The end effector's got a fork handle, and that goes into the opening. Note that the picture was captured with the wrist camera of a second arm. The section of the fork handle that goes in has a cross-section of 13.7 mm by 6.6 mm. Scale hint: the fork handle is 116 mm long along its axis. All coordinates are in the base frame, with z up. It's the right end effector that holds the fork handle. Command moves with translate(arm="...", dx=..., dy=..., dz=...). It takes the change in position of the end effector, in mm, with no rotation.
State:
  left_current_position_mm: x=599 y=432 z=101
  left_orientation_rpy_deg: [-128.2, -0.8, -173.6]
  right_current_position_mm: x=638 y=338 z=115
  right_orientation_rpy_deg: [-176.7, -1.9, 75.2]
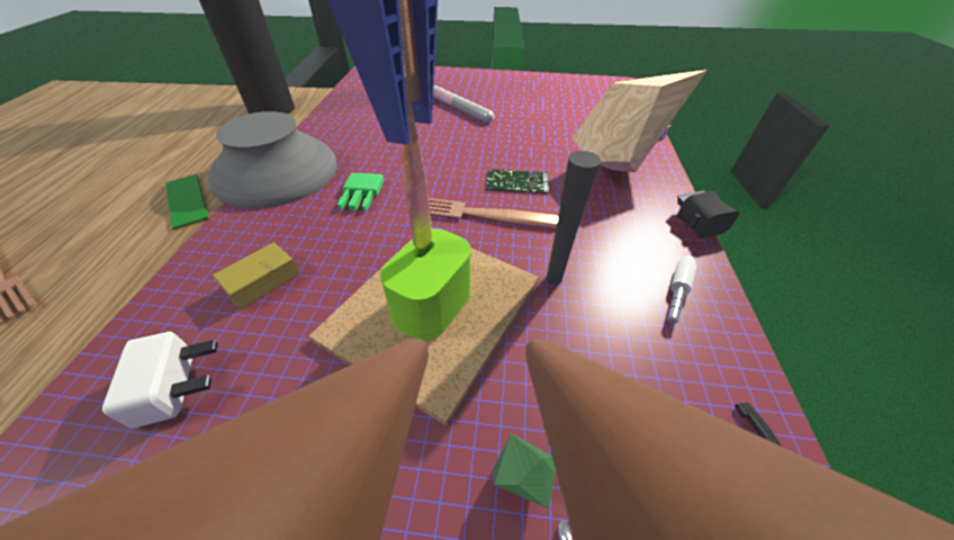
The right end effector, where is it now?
x=638 y=338 z=115
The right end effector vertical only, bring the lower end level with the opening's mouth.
translate(arm="right", dx=0, dy=0, dz=-3)
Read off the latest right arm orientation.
[-176.7, -1.9, 75.2]
